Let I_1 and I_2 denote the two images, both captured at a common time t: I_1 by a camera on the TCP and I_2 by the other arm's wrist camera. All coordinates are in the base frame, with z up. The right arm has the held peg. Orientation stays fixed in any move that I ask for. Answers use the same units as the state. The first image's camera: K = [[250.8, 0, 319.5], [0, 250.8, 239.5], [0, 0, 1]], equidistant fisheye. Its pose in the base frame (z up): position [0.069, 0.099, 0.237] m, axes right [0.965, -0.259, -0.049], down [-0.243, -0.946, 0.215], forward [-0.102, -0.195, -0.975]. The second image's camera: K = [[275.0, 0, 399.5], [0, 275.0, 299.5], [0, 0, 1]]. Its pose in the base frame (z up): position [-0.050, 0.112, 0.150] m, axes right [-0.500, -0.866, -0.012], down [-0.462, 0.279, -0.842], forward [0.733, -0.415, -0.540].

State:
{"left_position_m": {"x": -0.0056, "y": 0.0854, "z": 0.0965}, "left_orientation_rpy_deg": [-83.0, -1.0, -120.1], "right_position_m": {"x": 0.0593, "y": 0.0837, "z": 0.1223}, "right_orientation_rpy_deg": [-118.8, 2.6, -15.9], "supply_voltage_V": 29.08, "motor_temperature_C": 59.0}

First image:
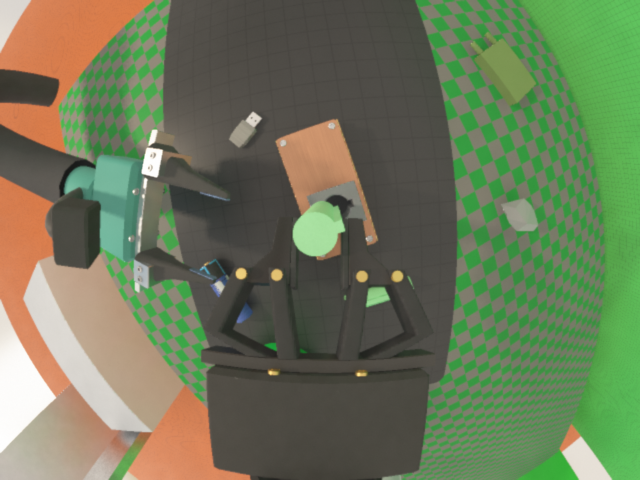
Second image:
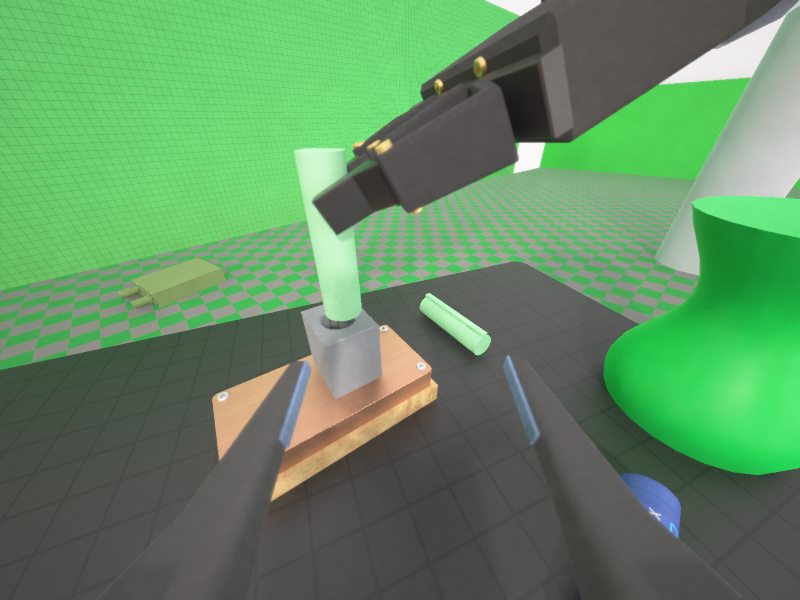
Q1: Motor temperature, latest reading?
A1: 59.0 C
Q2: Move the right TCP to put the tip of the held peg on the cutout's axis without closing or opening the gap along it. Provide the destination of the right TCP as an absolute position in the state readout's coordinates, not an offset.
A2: {"x": 0.0696, "y": 0.0843, "z": 0.1223}
